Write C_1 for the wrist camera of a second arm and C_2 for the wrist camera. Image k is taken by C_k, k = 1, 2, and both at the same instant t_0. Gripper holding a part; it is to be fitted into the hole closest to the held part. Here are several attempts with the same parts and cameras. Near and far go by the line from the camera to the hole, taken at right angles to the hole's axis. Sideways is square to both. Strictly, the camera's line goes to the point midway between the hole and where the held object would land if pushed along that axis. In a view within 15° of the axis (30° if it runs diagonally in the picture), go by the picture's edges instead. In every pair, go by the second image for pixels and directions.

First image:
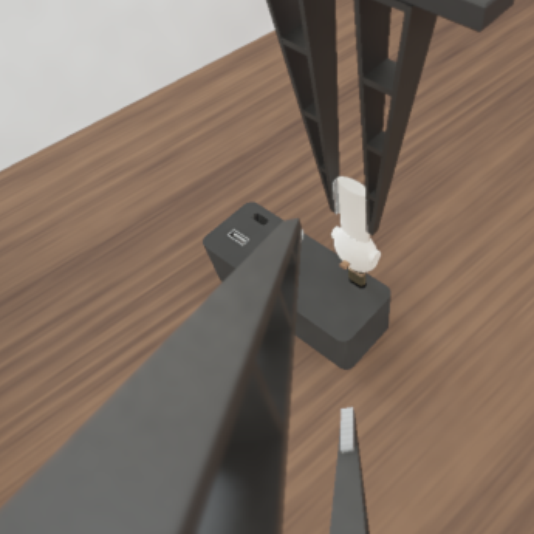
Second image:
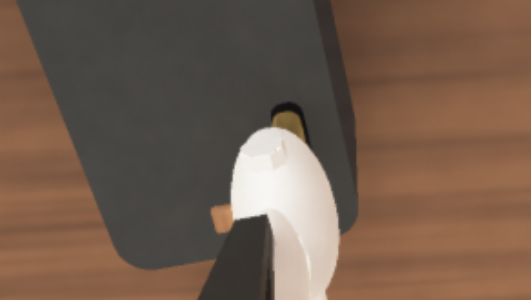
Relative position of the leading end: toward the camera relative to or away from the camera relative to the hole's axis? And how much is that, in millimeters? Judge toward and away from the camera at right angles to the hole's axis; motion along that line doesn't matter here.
0.0 mm
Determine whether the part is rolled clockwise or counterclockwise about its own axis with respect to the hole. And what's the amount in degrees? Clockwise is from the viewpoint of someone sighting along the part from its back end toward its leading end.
0°
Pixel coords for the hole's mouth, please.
[292, 135]

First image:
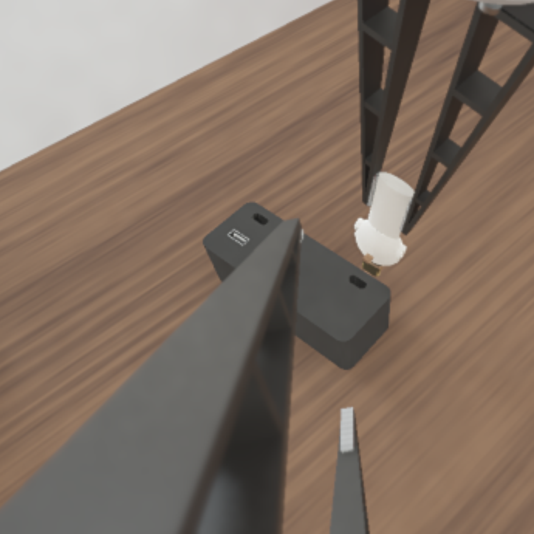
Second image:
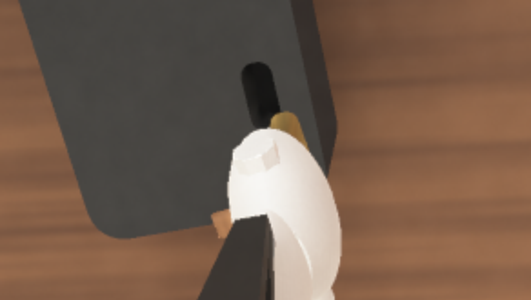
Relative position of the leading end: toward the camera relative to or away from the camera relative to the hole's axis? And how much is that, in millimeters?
away, 1.8 mm
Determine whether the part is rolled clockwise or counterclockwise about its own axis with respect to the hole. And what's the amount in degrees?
counterclockwise, 5°
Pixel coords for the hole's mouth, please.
[261, 97]
